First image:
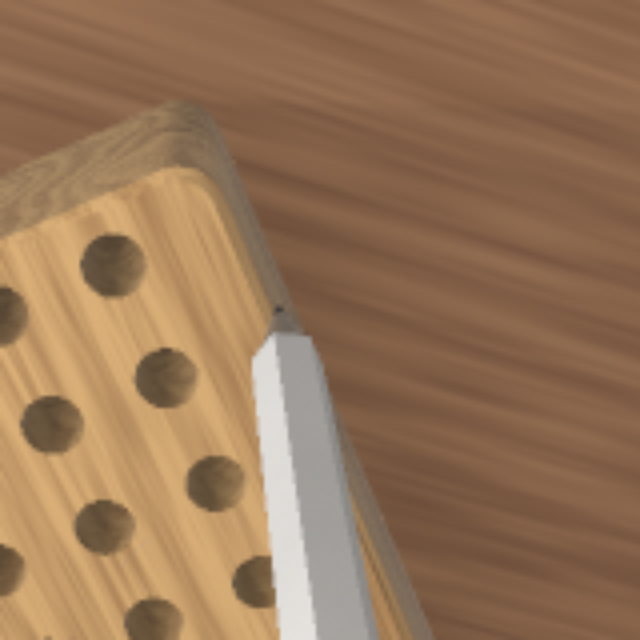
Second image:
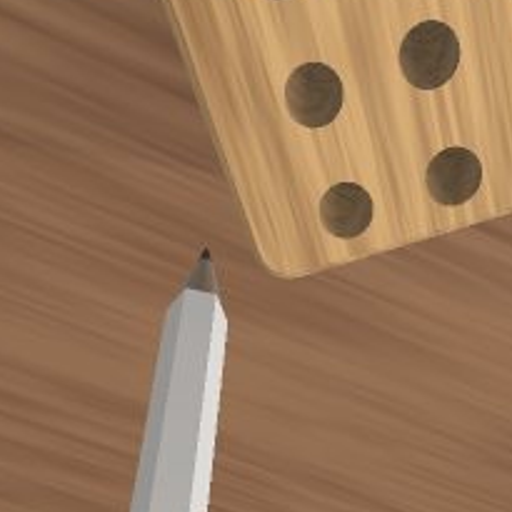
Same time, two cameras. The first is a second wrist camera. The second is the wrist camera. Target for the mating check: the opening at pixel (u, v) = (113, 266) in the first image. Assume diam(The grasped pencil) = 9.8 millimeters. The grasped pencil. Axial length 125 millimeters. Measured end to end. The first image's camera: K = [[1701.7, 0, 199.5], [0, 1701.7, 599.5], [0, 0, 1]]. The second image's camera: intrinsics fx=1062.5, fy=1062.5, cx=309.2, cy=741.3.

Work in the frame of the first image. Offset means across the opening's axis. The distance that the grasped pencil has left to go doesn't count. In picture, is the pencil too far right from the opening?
Yes
